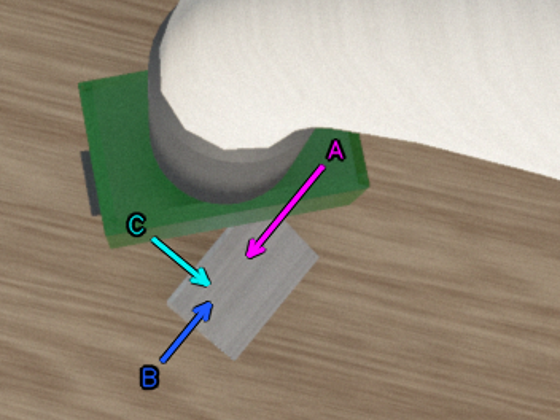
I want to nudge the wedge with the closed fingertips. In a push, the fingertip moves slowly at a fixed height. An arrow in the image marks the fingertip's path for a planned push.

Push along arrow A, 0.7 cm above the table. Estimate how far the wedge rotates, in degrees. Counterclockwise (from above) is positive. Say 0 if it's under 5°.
0
